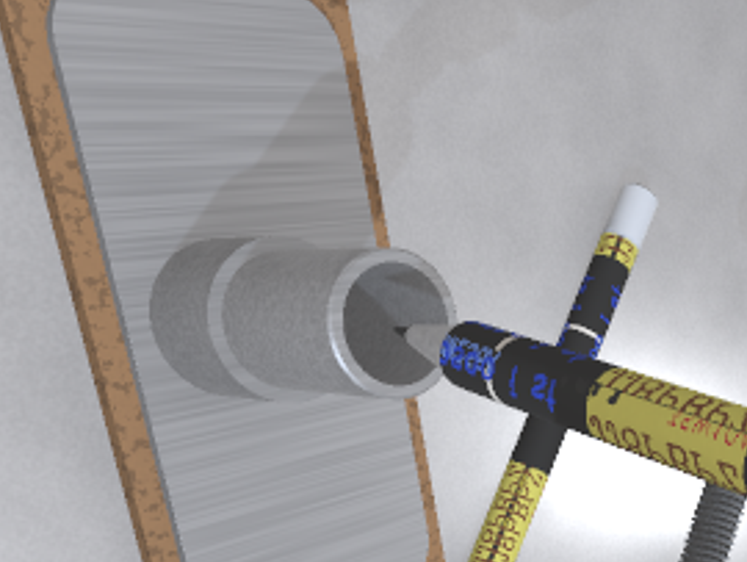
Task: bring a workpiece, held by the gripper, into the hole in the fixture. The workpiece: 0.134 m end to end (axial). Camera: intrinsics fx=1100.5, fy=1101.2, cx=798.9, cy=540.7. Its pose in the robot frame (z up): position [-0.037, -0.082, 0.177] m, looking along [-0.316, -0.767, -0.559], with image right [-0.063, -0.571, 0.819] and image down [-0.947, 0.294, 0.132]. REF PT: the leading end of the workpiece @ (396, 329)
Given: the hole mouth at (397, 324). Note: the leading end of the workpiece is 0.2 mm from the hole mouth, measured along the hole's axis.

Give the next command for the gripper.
Swing the workpiece's tail end 10 degrees up in the image and 3 degrees away from the camera, pivoting on its leading end. Then push it straight in.
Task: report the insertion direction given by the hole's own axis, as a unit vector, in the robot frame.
[0.00, 0.00, -1.00]
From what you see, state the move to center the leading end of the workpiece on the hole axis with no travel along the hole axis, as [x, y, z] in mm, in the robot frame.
[0.6, -0.5, 0.0]
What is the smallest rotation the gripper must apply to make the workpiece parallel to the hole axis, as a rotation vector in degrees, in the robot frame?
[5, 9, 0]
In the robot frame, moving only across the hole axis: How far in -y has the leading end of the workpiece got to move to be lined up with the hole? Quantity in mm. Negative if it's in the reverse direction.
0.5
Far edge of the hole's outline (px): (448, 326)
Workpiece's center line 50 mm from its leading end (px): (656, 419)
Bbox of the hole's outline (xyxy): [342, 261, 448, 385]
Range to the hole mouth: 15.9 cm
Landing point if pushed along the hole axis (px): (395, 329)
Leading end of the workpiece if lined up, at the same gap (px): (399, 324)
